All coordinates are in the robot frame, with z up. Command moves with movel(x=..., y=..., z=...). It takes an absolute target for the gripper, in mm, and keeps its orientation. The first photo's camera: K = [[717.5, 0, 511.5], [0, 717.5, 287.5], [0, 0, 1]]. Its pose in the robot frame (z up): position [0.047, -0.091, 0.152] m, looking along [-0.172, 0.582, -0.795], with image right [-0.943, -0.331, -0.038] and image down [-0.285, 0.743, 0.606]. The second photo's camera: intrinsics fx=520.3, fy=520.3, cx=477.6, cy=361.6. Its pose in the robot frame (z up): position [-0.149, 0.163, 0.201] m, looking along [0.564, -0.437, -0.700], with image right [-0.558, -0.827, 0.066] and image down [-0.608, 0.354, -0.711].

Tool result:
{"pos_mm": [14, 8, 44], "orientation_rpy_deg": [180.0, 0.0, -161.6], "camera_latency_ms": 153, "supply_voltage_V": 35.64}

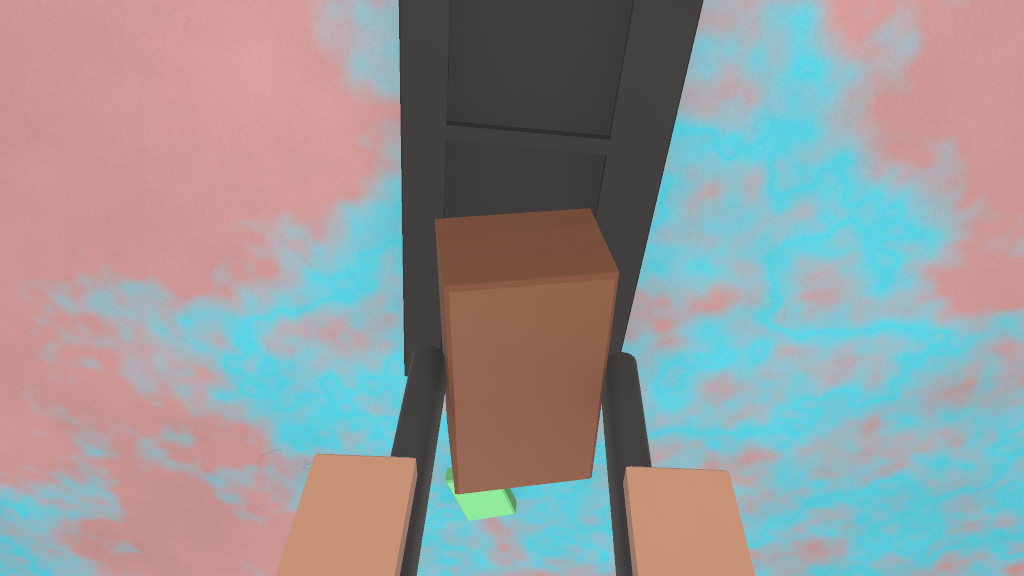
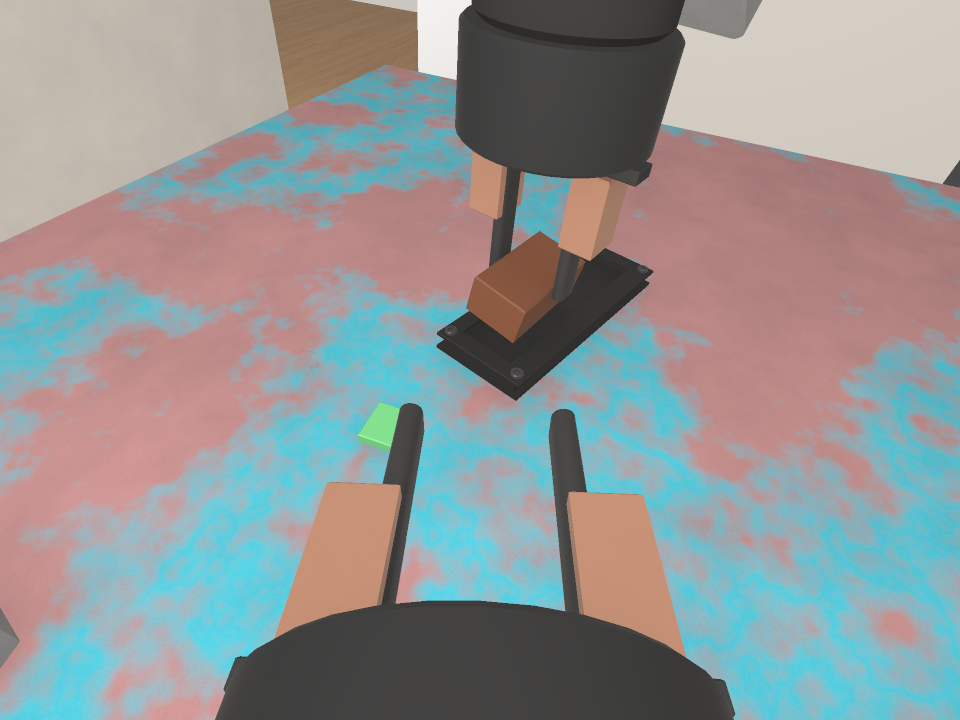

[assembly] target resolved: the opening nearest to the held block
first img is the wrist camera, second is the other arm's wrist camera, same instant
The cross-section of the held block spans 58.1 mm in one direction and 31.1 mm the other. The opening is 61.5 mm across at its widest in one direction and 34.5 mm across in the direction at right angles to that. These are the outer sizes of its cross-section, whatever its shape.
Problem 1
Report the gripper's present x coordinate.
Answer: 14 mm

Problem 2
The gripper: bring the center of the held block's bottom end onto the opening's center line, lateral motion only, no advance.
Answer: movel(x=15, y=4, z=44)

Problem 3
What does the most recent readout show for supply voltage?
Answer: 35.64 V

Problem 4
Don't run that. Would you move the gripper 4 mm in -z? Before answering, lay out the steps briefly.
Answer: Now at [14, 8, 44]
Move by [0, 0, -4]
x: 14 + 0 = 14
y: 8 + 0 = 8
z: 44 - 4 = 40
Answer: movel(x=14, y=8, z=40)
